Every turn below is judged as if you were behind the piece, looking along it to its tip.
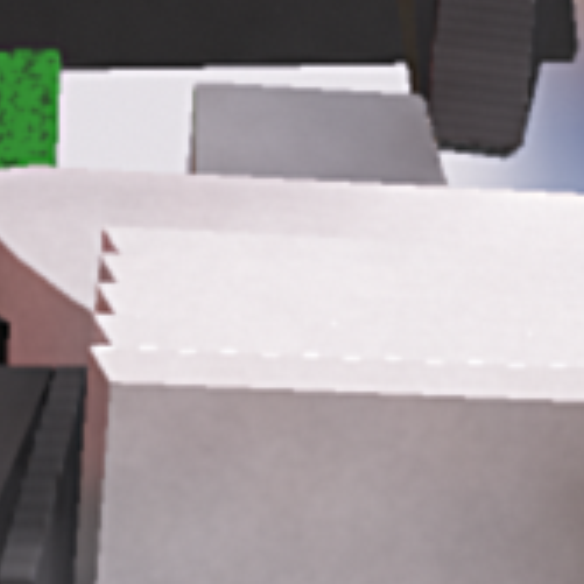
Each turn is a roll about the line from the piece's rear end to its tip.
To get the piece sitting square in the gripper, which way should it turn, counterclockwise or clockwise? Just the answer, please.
Counterclockwise
